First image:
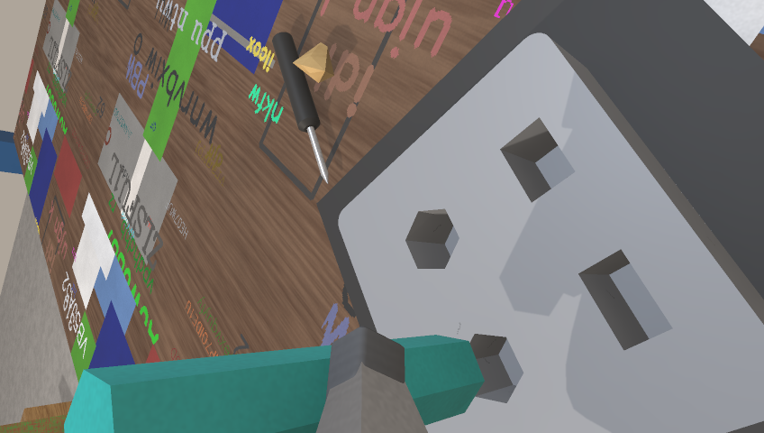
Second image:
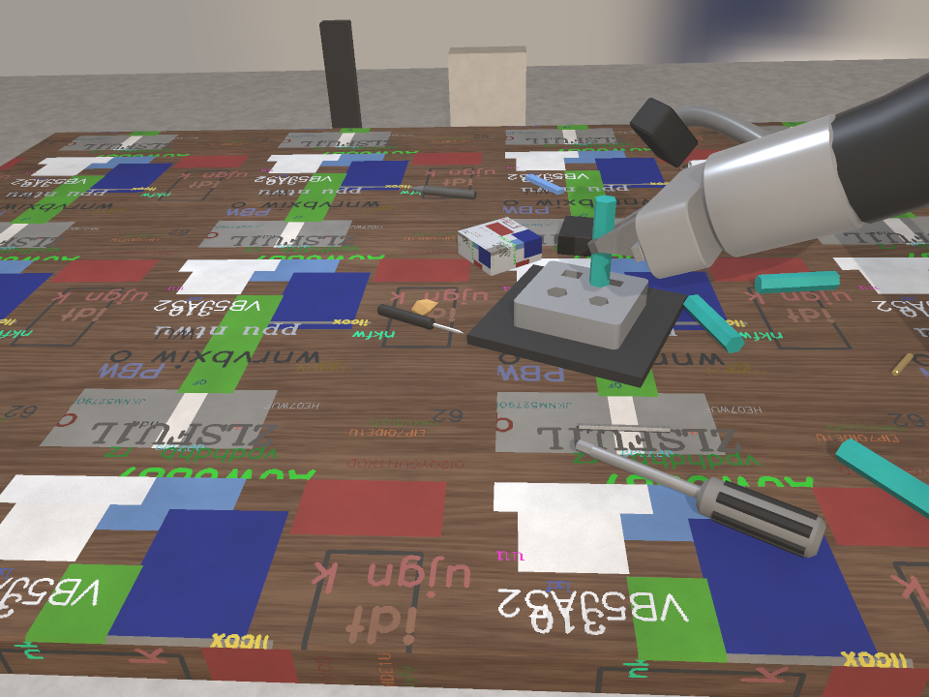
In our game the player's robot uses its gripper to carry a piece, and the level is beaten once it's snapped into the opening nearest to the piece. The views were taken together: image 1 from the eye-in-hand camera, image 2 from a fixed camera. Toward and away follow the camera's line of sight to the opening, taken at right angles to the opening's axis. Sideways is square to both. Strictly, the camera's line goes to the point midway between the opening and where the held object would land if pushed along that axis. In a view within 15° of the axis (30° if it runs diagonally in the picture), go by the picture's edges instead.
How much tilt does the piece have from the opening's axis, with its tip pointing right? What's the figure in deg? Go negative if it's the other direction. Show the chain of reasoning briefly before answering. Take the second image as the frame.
Tip at [599, 282]
50 mm back along its center line: [604, 216]
If it were straight, that would be at [604, 217]
The difference has a component of 0.2 px right
At about 1.5 px/mm, that's 0.2 / 1.5 = 0.1 mm
Its back end leans asin(0.1 / 50) = 0° that way
Final answer: 0
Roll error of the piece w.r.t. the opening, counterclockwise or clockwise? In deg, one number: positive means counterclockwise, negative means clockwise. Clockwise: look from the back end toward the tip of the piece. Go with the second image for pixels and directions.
-3
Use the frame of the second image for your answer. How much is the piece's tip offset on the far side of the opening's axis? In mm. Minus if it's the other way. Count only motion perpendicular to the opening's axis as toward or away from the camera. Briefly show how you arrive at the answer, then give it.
The second image: tip at [599, 282], opening at [598, 301]
The first image: tip at [449, 372], opening at [490, 367]
Let g be the gap along the axis, d the offset away from the second image's camera, and s the offset to the right in the second image
s ≈ -0.6 mm
In the second image it looks 12.9 mm out along the axis: 0.87 g + 0.49 d = 12.9
In the first image it looks 7.6 mm out along the axis: 0.53 g - 0.75 d - 0.4 s = 7.6
Solving: g = 14.6 mm, d = 0.5 mm
Final answer: +0.5
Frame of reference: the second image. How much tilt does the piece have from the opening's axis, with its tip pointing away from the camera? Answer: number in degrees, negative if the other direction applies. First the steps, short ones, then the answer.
Tip at [599, 282]
50 mm back along its center line: [604, 216]
If it were straight, that would be at [604, 217]
The difference has a component of 0.9 px away from the camera
At about 0.59 px/mm, that's 0.9 / 0.59 = 1.5 mm
Its back end leans asin(1.5 / 50) = 2° that way, so its tip points toward the camera
Final answer: -2
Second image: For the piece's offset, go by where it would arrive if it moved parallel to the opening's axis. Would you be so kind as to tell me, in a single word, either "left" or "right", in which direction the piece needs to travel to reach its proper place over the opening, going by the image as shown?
right
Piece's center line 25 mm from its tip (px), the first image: [357, 390]
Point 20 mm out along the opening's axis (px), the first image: [432, 380]
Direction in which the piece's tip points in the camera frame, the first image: [0.67, 0.12, 0.74]
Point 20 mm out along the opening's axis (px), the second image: [600, 276]
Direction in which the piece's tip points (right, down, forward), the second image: [0.02, 0.85, 0.52]
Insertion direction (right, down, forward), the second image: [0.03, 0.84, 0.55]
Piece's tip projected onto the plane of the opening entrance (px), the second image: [597, 300]
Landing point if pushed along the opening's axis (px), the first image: [489, 363]
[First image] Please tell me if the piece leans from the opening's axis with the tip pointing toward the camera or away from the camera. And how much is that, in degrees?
2° away
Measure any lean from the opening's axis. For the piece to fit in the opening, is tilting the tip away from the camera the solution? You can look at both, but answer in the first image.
No
